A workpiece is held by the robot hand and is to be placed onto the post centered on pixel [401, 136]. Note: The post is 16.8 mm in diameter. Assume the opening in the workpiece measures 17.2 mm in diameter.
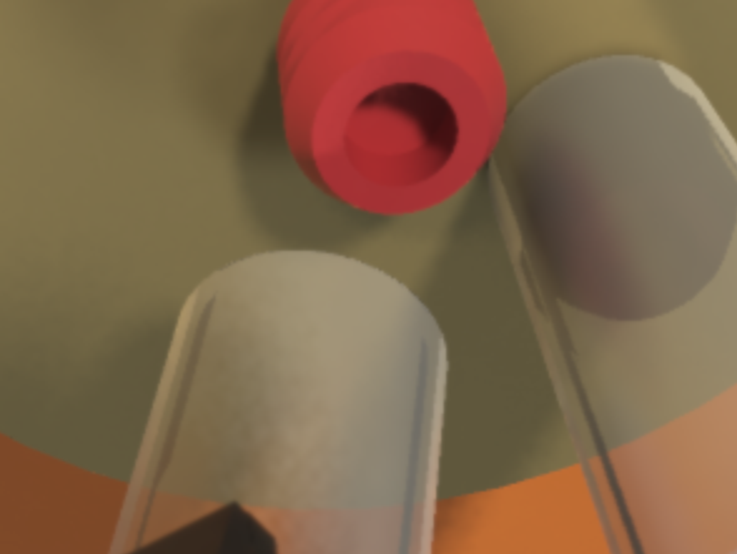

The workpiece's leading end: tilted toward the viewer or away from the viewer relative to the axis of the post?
Toward
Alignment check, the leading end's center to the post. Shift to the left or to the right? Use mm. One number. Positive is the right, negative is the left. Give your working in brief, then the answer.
Leading end at (310, 354), post at (401, 136)
Gap along the axis ≈ 9.7 mm
Pushed straight on, it lands at (302, 281)
Its miss has a component of 121.7 px to the left
Scale that way ≈ 13.2 px/mm
Offset = 121.7 / 13.2 = 9.2 mm
Answer: 9.2
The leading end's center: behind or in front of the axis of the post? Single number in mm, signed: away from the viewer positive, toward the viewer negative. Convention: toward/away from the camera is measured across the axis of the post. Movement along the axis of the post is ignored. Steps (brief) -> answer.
Leading end at (310, 354), post at (401, 136)
Gap along the axis ≈ 9.7 mm
Pushed straight on, it lands at (302, 281)
Its miss has a component of 123.9 px away from the viewer
Scale that way ≈ 11.42 px/mm
Offset = 123.9 / 11.42 = 10.8 mm
Answer: 10.8
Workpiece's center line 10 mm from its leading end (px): (291, 455)
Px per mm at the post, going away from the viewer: 12.4
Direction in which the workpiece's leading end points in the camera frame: [0.15, -0.73, 0.66]
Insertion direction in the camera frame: [-0.05, -0.66, 0.75]
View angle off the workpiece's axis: 44°
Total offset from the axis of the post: 14.2 mm
